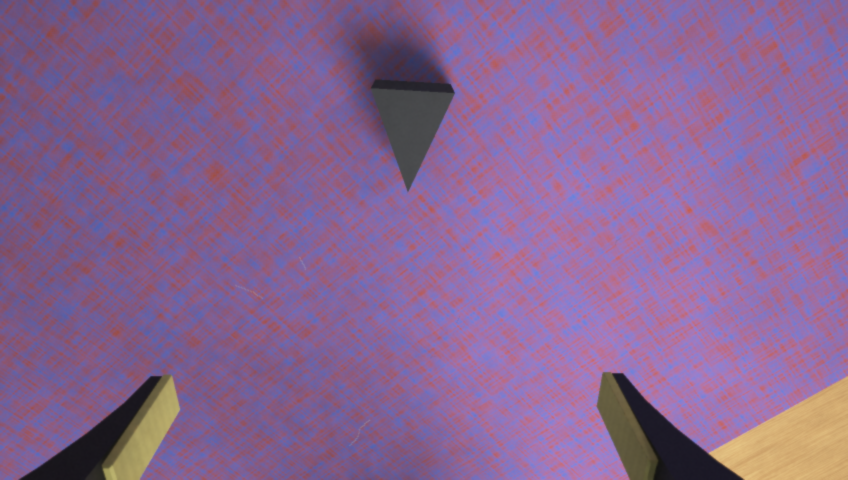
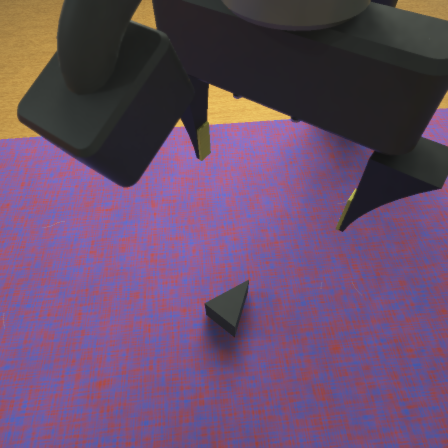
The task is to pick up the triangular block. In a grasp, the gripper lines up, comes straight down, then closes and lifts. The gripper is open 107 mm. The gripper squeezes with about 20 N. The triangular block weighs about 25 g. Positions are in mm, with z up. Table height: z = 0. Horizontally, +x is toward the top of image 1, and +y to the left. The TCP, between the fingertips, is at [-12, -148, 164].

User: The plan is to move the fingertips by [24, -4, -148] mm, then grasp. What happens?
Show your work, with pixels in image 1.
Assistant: Open fingertips: [300, 150] and [517, 150]
Their height above the table: 16 mm
Way in: clear.
The fingers overlap it by 15 mm from their tips.
Width at the pads: 17 mm
Once gripped, the pads press on it about 20° from head-on.
Weight: about 25 g
Center of mass: [411, 119], 15 mm horizontally from the middle of where it's gripped
The pads can hold that.
Answer: It's held firmly, and lifts cleanly.

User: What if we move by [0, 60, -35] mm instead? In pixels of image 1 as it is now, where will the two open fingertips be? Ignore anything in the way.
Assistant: [29, 318] and [373, 316]

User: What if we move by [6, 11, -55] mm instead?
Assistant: [207, 271] and [519, 270]

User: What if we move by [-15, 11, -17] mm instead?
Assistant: [173, 395] and [537, 392]

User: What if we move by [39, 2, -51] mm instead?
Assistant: [213, 181] and [555, 181]

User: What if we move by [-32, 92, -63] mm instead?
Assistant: [20, 350] and [299, 348]

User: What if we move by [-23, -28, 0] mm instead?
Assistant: [298, 457] and [691, 453]

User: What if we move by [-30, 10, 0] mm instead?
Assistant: [163, 478] and [550, 474]
